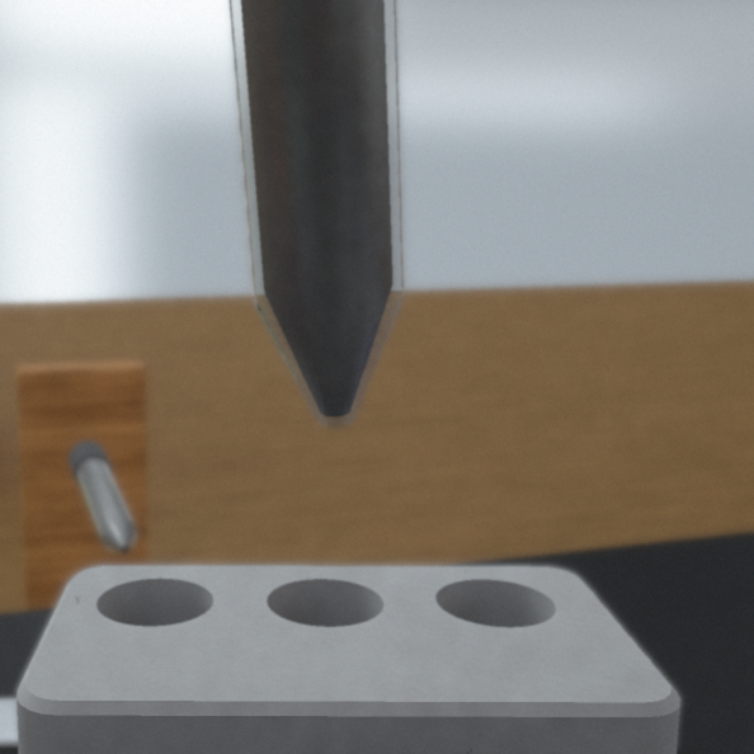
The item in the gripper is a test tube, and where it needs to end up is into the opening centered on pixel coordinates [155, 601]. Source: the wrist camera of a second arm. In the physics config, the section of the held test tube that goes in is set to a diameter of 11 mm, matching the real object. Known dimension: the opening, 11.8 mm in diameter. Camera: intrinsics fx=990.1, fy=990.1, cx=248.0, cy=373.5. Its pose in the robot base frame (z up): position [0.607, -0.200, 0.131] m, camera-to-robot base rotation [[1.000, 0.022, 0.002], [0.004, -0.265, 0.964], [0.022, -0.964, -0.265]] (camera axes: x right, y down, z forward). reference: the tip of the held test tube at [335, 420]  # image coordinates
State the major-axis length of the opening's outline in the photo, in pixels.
117 px

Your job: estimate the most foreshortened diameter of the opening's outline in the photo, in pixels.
48 px

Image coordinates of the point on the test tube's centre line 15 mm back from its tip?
[324, 227]

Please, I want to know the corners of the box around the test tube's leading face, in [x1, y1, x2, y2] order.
[317, 413, 353, 427]

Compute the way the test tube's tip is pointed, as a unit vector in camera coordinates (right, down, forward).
[0.08, 0.93, 0.36]

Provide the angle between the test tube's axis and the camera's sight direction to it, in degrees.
66°

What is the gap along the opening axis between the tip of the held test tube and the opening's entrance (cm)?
2.37 cm

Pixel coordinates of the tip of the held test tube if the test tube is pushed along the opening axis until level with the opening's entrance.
[330, 706]

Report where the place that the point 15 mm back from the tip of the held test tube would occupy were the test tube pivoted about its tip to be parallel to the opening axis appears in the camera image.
[339, 221]

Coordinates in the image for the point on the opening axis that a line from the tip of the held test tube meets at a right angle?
[151, 370]

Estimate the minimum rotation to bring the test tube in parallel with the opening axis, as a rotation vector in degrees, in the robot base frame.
[-11, 5, -1]

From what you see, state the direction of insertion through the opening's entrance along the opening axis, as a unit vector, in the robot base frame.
[0.02, -0.08, -1.00]

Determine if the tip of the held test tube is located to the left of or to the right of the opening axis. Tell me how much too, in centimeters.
Right, 1.57 cm

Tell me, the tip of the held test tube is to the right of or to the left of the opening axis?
Right

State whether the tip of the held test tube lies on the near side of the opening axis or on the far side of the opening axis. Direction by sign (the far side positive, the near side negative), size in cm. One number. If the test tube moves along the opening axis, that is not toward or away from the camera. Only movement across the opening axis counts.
-2.09

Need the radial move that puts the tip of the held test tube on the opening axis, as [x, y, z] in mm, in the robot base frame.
[-16.1, 20.5, -2.0]

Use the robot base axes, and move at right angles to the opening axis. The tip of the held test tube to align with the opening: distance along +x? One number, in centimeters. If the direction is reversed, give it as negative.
-1.61

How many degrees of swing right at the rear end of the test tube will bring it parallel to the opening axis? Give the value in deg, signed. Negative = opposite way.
+5

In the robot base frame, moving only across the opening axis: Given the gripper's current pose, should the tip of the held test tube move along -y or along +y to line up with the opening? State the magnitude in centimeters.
+y, 2.05 cm

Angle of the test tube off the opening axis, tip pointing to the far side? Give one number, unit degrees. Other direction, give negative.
+11

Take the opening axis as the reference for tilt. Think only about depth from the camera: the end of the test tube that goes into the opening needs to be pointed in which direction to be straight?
Toward the camera

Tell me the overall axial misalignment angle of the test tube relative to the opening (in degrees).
12°
